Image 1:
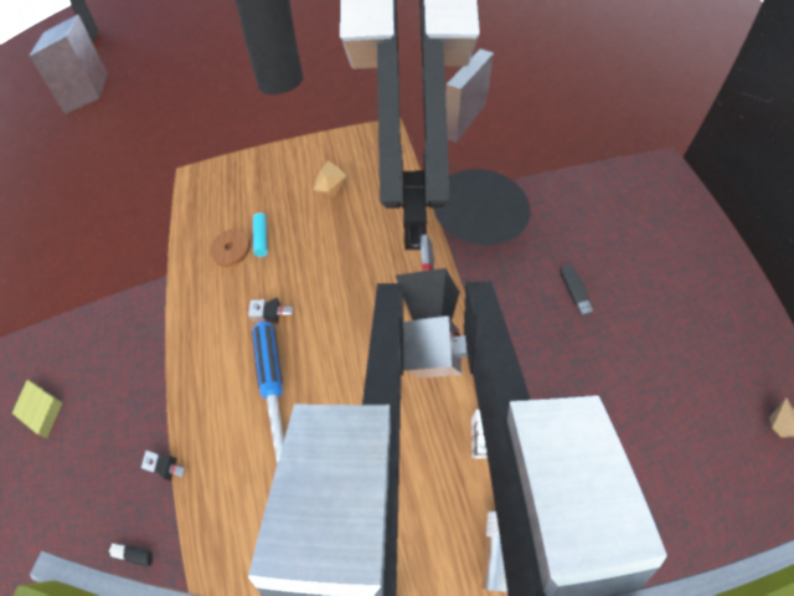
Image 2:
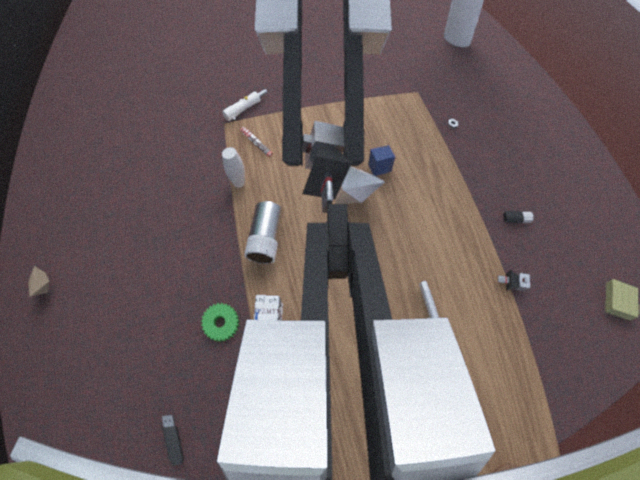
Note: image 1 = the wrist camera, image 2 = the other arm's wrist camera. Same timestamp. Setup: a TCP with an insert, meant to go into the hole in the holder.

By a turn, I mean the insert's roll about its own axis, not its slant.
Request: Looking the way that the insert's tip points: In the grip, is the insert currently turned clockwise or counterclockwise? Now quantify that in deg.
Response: counterclockwise, 16°
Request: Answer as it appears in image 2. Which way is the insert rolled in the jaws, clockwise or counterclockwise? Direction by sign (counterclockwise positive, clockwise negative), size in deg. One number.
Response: -16
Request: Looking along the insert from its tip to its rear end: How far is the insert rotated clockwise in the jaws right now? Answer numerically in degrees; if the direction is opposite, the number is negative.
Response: 16
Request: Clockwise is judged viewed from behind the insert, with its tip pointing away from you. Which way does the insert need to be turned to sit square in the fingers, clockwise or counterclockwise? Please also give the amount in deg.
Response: clockwise, 16°
